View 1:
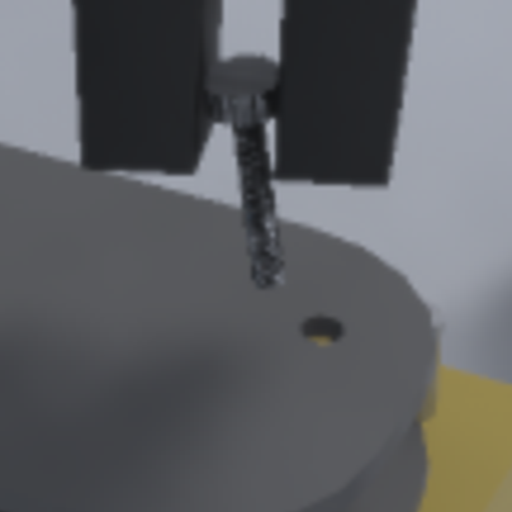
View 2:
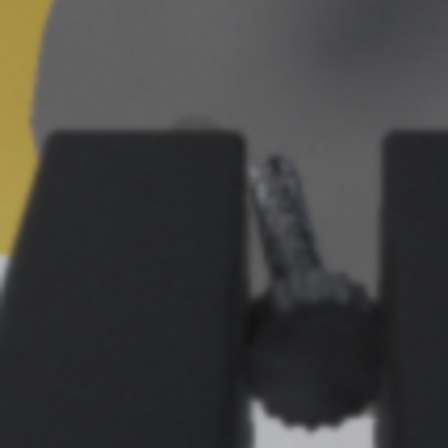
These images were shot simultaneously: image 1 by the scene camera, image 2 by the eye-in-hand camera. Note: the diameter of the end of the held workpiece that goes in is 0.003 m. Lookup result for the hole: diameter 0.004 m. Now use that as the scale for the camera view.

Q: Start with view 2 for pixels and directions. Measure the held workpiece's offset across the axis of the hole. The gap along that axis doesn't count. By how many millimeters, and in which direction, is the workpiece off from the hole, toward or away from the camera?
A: 1 mm toward the camera

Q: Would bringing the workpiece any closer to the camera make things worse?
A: Yes

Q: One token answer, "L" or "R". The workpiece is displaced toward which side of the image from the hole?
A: R

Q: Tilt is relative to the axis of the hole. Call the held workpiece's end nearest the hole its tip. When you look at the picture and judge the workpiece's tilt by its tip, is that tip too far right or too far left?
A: The tip is too far left.

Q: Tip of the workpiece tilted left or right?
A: Left
